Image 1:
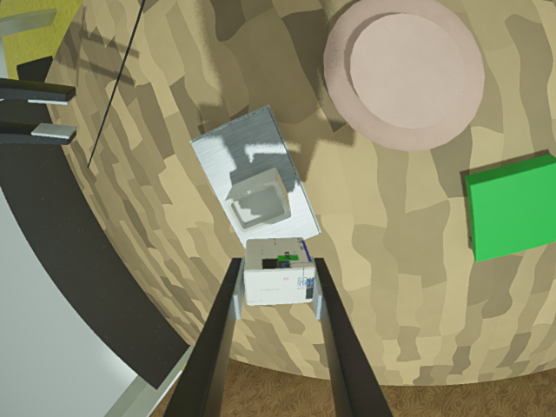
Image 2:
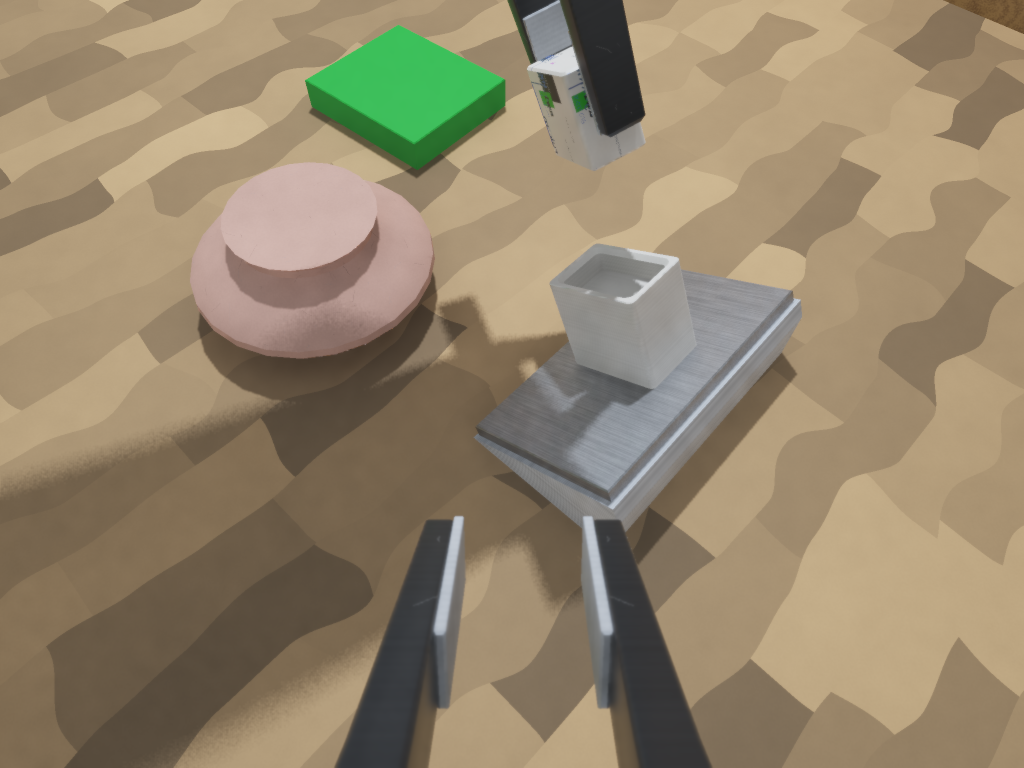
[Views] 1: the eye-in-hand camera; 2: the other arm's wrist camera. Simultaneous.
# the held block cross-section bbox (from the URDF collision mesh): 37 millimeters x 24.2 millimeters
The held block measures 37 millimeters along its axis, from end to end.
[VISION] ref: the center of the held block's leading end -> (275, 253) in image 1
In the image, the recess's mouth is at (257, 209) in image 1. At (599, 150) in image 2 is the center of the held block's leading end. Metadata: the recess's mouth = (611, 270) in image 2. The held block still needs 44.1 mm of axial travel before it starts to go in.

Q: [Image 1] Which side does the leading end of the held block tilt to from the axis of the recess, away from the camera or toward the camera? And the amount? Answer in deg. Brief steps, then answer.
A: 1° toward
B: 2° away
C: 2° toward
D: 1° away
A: Leading end at (275, 253)
30 mm back along its center line: (278, 280)
If it were straight, that would be at (275, 282)
The difference has a component of 1.2 px toward the camera
At about 1.41 px/mm, that's 1.2 / 1.41 = 0.9 mm
Its back end leans asin(0.9 / 30) = 2° that way, so its leading end points away from the camera
=> B

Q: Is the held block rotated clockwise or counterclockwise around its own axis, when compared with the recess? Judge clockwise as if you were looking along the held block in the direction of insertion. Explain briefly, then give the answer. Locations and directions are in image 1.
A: Across its leading end, its midline runs from (248, 254) to (301, 252)
Matched to the recess, that would run from (250, 263) to (300, 243)
So it's rolled about 23° clockwise
=> clockwise

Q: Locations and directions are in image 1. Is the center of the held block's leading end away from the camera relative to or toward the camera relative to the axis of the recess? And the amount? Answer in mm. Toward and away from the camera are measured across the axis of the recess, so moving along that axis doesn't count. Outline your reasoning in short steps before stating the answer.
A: Image 1: leading end at (275, 253), recess at (257, 209)
Image 2: leading end at (599, 150), recess at (611, 270)
Let g be the gap along the axis, d the offset away from image 1's camera, and s the offset to the right in image 1
s ≈ 14.5 mm
In image 1 it looks 26.8 mm out along the axis: 0.38 g + 0.92 d - 0.09 s = 26.8
In image 2 it looks 46.8 mm out along the axis: 0.86 g + 0.14 d + 0.48 s = 46.8
Solving: g = 44.3 mm, d = 12.2 mm
=> away, 12.2 mm

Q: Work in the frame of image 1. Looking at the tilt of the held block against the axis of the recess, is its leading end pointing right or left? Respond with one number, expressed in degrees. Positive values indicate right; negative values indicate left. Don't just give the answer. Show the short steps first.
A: Leading end at (275, 253)
30 mm back along its center line: (278, 280)
If it were straight, that would be at (275, 282)
The difference has a component of 3.2 px right
At about 1.81 px/mm, that's 3.2 / 1.81 = 1.8 mm
Its back end leans asin(1.8 / 30) = 3° that way, so its leading end points left
=> -3
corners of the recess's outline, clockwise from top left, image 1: (229, 204), (273, 186), (285, 214), (242, 230)
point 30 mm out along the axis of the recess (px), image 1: (255, 226)
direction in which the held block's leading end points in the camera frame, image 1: [-0.08, -0.35, 0.93]
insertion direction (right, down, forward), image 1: [-0.02, -0.37, 0.93]
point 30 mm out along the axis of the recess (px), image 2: (594, 206)
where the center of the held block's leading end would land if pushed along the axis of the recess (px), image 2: (624, 246)
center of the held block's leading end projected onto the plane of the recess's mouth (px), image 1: (274, 224)

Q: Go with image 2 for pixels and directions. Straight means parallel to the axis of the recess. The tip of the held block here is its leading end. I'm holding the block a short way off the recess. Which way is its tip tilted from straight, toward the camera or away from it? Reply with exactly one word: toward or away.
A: toward

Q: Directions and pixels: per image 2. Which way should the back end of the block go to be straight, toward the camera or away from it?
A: Toward the camera, by 3°.
